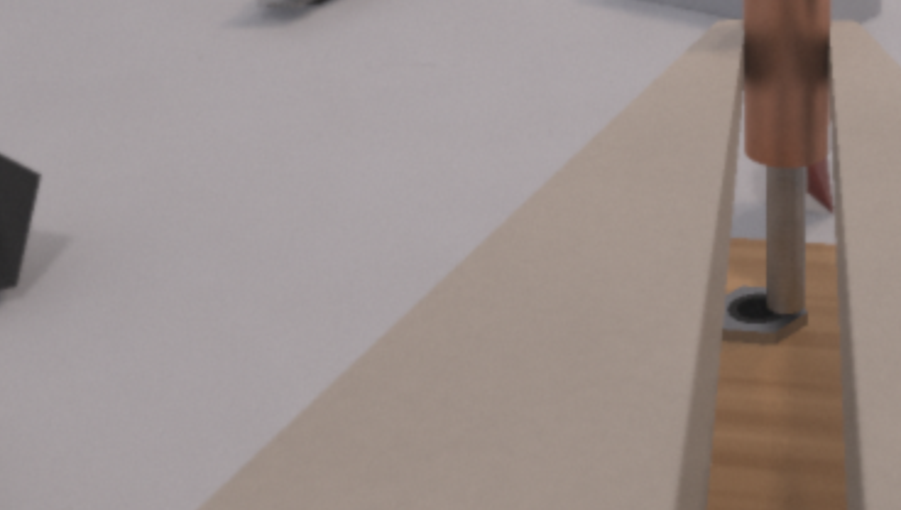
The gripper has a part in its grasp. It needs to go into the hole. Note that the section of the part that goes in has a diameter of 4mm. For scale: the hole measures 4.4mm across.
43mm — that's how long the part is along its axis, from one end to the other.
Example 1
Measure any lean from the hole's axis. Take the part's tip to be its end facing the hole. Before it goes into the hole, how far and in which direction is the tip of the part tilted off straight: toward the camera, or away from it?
2° away from the camera
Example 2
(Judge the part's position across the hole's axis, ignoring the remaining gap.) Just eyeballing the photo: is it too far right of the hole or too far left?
It's too far right.
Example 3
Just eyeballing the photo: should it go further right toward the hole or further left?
It should go further left.
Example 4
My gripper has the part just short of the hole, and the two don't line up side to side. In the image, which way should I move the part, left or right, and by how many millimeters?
Left, 3.0 mm
